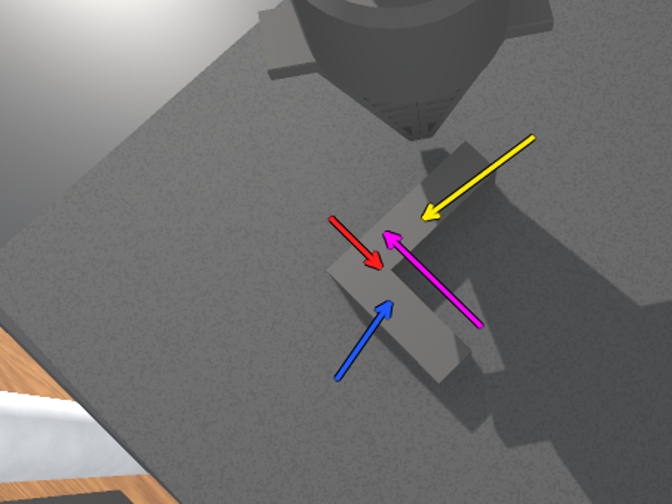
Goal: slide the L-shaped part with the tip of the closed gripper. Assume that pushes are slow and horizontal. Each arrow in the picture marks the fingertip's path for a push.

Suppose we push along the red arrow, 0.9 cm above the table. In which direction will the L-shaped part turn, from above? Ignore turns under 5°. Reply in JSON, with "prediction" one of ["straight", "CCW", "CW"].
{"prediction": "CCW"}
